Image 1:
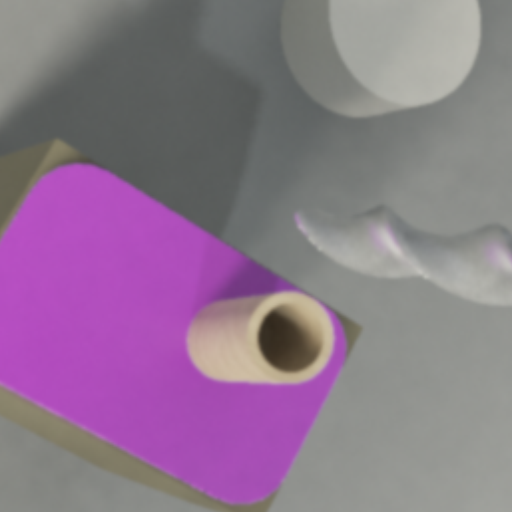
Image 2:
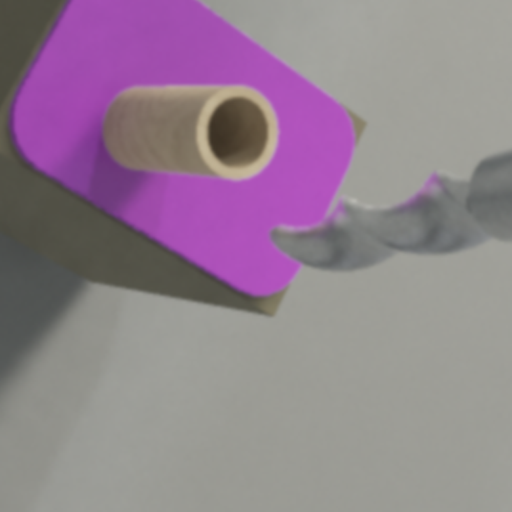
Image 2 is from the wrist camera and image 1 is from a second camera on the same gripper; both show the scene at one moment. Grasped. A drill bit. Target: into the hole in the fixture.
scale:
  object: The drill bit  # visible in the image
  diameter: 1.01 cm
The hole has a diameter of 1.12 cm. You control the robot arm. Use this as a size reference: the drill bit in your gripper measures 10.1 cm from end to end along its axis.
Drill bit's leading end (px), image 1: [322, 228]
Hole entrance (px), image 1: [290, 337]
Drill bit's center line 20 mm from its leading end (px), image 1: [397, 243]
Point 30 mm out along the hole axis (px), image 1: [366, 334]
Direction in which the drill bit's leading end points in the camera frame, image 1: [-0.58, -0.15, 0.80]
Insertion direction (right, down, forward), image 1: [-0.45, 0.04, 0.89]
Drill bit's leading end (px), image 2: [299, 245]
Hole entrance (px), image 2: [238, 132]
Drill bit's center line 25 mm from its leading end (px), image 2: [377, 226]
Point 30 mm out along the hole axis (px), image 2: [350, 137]
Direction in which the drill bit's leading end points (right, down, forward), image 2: [-0.42, 0.18, 0.89]
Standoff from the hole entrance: 16.3 mm
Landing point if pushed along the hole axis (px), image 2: [241, 235]
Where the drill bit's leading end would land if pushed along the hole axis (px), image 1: [284, 237]
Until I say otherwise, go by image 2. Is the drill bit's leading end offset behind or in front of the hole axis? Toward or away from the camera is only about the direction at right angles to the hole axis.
Behind
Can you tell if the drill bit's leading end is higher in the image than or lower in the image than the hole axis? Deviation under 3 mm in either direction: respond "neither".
Lower
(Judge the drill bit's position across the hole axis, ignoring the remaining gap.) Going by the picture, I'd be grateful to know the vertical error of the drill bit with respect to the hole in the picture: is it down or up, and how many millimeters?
Down, 15.8 mm
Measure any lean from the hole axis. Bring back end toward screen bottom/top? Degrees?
Toward screen bottom, 9.7°
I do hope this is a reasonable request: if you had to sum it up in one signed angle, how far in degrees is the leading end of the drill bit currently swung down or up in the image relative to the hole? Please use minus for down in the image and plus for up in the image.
-9.7°
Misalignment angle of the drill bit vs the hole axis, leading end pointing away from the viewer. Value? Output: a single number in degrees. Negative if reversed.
10.0
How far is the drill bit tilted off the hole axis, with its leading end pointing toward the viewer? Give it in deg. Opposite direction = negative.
-10.0
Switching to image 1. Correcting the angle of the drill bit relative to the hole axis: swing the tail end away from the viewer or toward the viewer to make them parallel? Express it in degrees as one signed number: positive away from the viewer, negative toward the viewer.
-7.3
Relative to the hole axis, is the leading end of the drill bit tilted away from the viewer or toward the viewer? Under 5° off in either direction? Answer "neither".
Toward
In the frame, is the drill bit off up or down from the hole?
up
